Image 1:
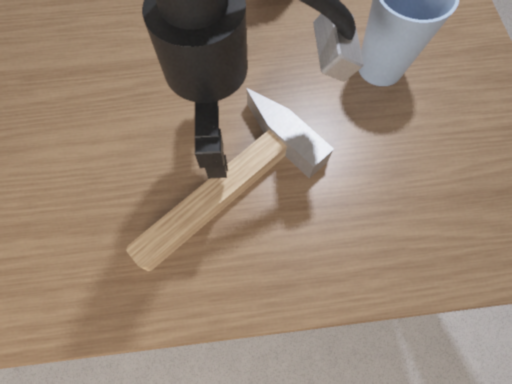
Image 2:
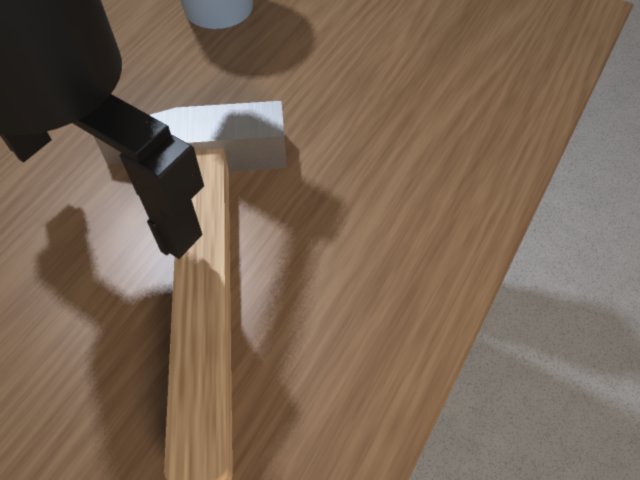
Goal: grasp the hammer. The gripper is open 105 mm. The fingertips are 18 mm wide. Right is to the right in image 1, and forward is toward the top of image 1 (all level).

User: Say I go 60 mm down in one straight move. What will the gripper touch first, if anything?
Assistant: The hammer
